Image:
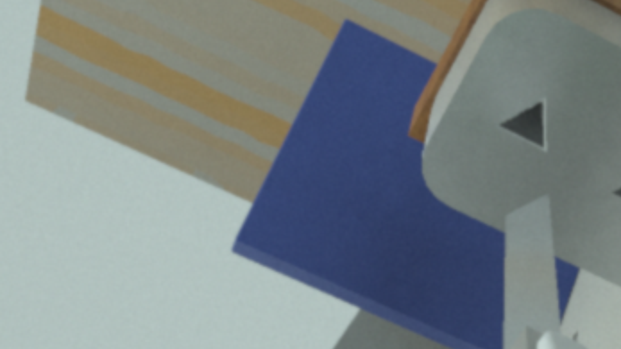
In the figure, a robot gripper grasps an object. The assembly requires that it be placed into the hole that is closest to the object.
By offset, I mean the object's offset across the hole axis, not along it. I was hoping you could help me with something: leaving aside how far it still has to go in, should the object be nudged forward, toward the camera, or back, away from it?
forward

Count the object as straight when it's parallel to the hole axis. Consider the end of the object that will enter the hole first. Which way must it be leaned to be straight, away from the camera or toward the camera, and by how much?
Toward the camera, 3°

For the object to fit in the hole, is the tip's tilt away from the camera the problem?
Yes

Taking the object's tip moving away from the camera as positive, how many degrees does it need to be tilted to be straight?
-3°
